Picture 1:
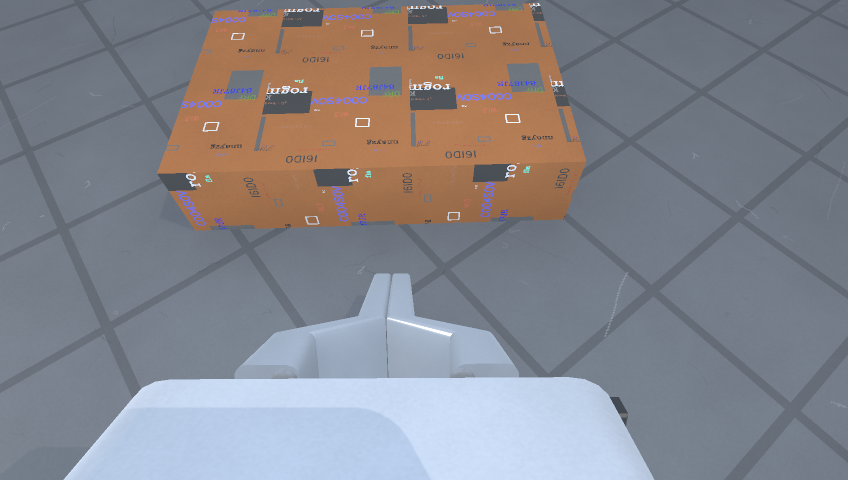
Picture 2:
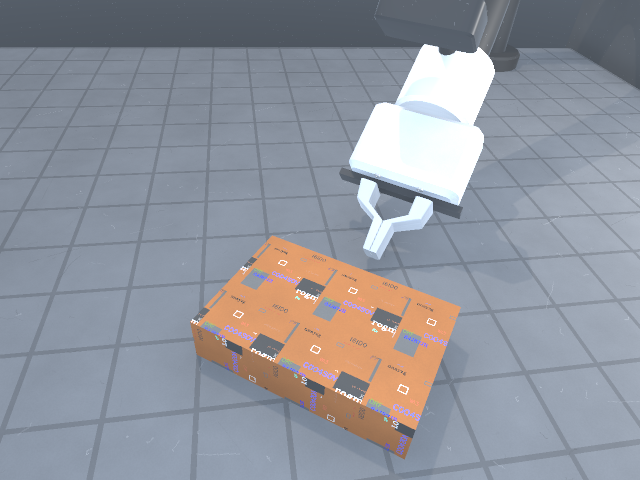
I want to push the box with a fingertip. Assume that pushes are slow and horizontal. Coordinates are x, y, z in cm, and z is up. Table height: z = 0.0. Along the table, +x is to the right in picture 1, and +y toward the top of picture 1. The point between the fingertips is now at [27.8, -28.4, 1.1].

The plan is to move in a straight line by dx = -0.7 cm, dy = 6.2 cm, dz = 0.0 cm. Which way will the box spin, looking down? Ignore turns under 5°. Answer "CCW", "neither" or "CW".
neither

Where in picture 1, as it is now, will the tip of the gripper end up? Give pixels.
[381, 155]

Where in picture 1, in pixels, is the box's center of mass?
[379, 109]

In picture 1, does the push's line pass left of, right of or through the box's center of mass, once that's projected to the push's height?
Through it

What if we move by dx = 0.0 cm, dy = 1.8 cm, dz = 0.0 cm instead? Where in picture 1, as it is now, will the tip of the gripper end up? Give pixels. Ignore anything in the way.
[394, 256]
